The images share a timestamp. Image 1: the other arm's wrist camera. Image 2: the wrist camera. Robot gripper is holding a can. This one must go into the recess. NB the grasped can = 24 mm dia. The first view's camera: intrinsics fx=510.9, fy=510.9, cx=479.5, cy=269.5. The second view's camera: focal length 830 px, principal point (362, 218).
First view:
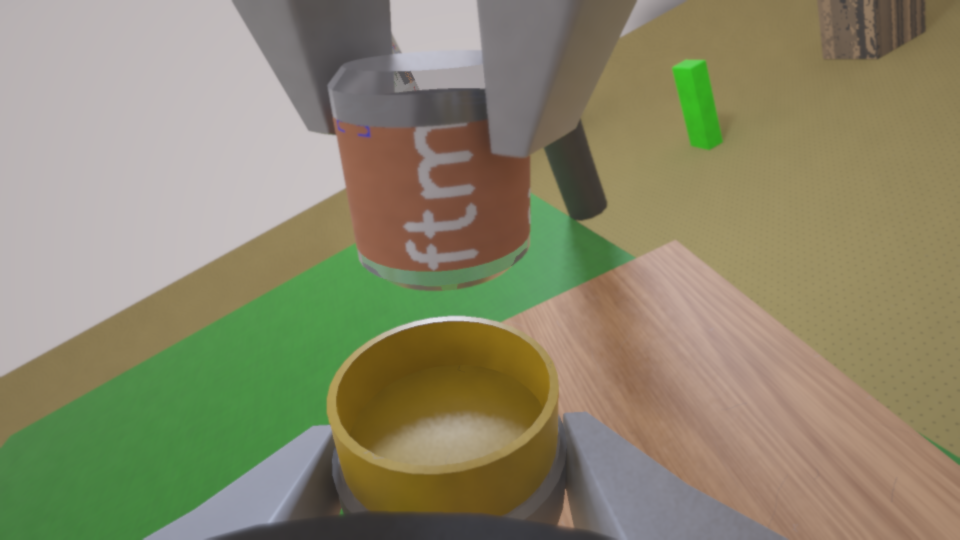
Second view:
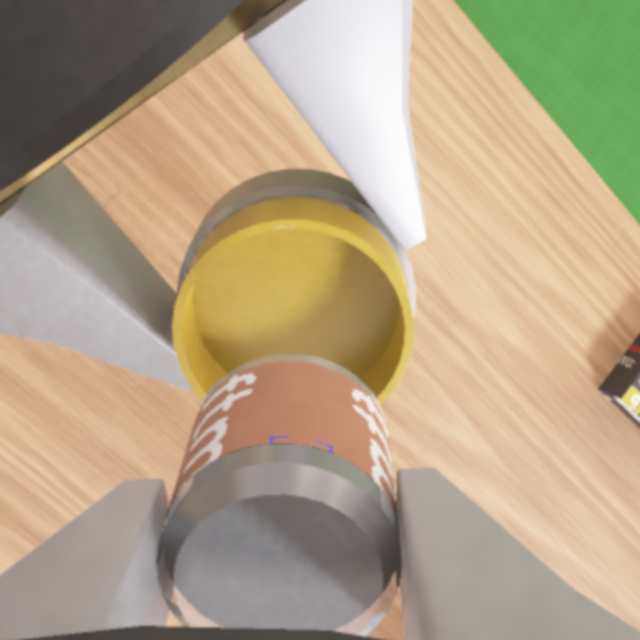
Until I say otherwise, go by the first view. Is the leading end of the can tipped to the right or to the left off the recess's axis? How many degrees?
0°
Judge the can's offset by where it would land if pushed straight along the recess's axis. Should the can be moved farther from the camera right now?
No
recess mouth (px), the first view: (443, 379)
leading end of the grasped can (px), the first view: (445, 255)
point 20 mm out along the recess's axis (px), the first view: (431, 266)
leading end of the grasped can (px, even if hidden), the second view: (291, 432)
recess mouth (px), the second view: (294, 334)
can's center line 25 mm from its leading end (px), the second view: (279, 575)
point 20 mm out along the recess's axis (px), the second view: (287, 405)
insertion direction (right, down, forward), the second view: [-0.04, -0.31, 0.95]
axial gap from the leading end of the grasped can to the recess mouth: 19.8 mm
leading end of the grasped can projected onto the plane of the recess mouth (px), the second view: (297, 358)
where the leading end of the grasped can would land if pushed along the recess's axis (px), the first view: (456, 364)
